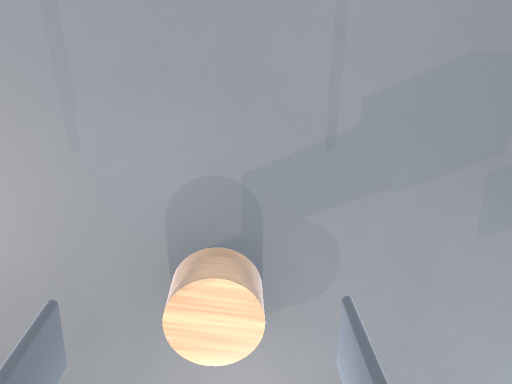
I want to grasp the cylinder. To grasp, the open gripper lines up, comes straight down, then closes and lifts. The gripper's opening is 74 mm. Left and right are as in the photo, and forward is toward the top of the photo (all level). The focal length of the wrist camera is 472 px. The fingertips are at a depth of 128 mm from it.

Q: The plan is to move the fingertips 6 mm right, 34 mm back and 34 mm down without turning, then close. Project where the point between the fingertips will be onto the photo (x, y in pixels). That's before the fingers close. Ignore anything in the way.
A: (228, 356)

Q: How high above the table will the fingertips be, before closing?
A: 8 mm

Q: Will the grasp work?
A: No.
